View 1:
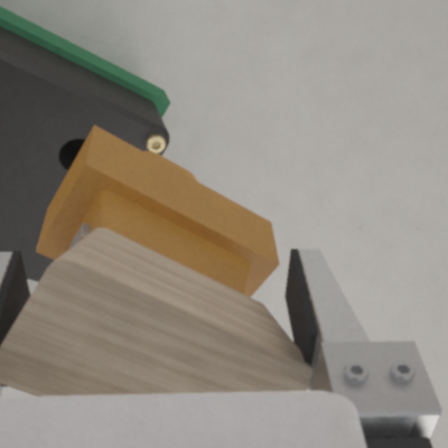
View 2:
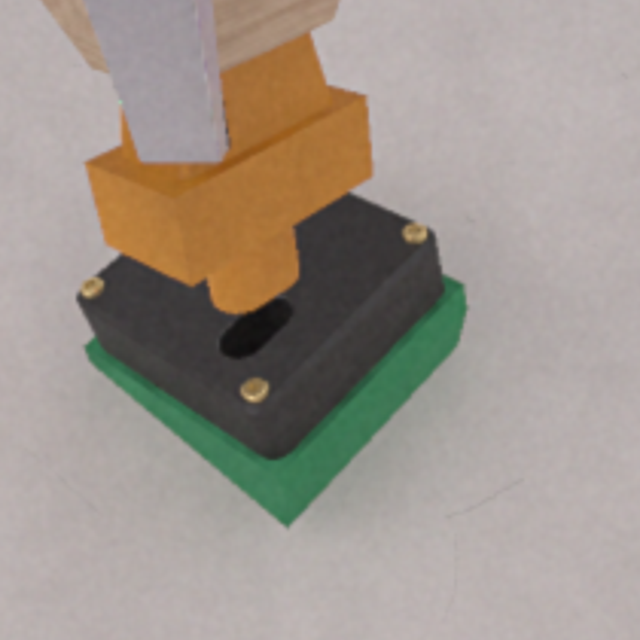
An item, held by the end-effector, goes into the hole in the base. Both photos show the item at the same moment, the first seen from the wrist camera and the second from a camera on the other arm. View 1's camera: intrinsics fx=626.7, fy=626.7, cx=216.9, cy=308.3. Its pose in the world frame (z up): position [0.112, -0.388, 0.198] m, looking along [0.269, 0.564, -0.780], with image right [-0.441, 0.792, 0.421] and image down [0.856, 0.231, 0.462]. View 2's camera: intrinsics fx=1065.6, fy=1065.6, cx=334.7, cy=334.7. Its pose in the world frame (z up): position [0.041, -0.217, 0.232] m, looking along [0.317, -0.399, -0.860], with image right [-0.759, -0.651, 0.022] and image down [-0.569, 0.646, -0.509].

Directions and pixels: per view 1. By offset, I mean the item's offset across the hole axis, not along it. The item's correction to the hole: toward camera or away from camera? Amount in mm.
Away from camera, 8.0 mm.
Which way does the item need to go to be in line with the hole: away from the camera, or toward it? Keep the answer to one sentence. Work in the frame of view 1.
It needs to go away from the camera.
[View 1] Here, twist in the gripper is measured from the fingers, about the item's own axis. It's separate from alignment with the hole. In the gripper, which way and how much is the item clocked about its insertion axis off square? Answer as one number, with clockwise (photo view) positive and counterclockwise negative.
32.0°
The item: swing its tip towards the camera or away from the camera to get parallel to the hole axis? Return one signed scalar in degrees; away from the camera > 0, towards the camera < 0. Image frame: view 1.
-5.8
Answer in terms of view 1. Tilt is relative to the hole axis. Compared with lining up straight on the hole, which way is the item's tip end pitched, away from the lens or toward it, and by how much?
Away from the lens, 5.8°
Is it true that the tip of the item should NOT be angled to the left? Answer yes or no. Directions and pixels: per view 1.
no
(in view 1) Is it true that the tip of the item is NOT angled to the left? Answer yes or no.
yes
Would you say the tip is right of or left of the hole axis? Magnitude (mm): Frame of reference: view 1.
right, 18.9 mm
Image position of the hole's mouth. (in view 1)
(93, 162)
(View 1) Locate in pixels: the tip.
(162, 176)
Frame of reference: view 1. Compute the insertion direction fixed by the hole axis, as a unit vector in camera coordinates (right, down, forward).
[-0.28, -0.68, 0.68]
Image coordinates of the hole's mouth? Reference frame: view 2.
(255, 325)
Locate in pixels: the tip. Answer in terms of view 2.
(256, 288)
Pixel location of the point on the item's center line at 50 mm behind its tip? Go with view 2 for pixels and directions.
(220, 74)
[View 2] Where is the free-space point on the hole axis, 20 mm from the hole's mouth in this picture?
(235, 272)
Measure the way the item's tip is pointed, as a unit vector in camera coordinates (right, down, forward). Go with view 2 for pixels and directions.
[0.10, 0.81, 0.58]
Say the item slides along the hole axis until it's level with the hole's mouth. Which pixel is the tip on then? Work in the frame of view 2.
(288, 377)
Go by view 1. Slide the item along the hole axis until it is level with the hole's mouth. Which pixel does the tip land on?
(140, 123)
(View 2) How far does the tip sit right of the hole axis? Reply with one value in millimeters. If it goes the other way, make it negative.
3.3
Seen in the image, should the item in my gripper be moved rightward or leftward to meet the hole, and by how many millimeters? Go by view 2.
Leftward, 3.3 mm
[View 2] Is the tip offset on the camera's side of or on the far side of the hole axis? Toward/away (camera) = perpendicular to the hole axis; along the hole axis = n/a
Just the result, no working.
camera's side
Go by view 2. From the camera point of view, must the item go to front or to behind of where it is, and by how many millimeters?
To behind, 20.3 mm
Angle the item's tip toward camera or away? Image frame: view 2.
away
